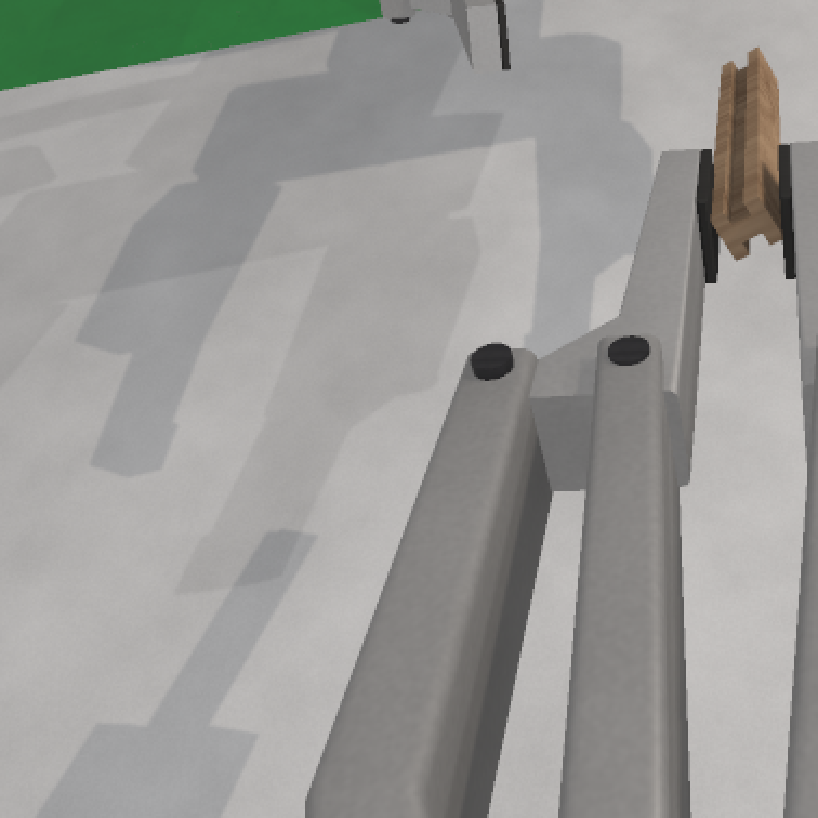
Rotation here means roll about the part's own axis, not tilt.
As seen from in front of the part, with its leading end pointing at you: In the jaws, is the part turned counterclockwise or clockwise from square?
Clockwise

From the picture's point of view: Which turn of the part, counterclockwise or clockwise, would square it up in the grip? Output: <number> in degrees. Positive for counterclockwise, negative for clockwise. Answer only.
-24

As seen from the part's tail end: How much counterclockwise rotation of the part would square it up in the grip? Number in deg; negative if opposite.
-24

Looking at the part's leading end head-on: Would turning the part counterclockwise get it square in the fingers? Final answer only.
Yes
